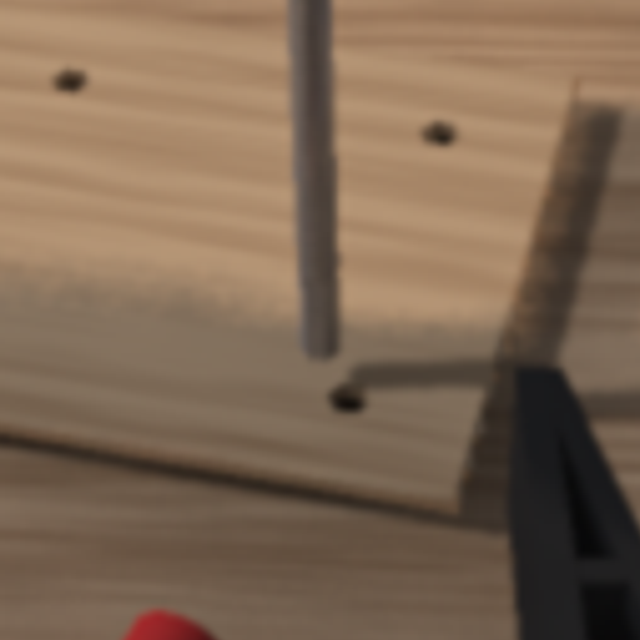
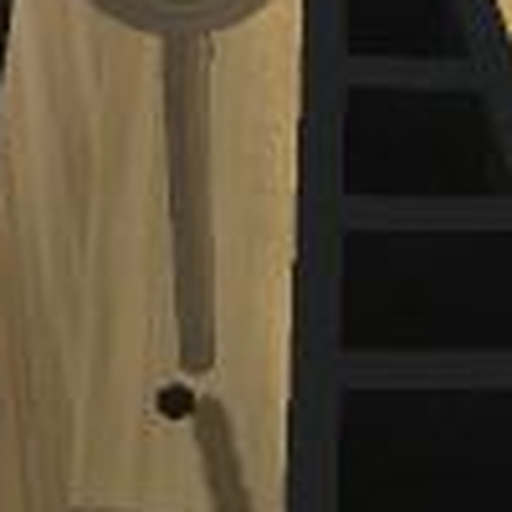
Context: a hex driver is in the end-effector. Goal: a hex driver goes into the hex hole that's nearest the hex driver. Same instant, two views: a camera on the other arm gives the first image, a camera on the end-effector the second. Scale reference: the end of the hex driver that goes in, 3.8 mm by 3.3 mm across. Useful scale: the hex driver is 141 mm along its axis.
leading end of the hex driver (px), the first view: (320, 350)
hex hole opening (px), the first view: (349, 398)
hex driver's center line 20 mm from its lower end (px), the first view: (315, 179)
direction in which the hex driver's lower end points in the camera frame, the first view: [0.04, 0.78, 0.62]
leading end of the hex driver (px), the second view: (197, 360)
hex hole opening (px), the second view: (175, 401)
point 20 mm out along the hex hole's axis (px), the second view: (166, 327)
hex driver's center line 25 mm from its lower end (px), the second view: (193, 259)
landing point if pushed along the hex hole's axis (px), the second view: (198, 372)
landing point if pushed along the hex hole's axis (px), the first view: (321, 376)
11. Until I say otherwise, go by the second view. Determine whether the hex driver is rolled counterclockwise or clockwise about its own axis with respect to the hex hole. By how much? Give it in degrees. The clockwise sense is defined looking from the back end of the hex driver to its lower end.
Can't tell exactly from this view: somewhere between 5 deg clockwise and 26 deg counterclockwise. I'd look again from closer, or from another side.
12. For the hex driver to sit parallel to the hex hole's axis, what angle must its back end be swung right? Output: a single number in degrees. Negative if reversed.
-1
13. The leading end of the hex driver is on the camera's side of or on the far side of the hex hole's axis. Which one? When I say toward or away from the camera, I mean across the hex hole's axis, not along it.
far side
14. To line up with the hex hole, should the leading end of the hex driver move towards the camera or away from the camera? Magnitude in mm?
2.8 mm towards
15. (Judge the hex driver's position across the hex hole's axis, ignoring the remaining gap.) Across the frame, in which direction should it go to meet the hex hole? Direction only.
left
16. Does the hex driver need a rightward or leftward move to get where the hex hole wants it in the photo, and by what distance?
Leftward, 2.6 mm
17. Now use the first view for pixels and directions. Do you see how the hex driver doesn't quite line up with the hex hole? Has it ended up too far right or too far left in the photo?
It's ended up too far left.
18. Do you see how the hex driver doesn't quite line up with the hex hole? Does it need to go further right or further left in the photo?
It needs to go further right.
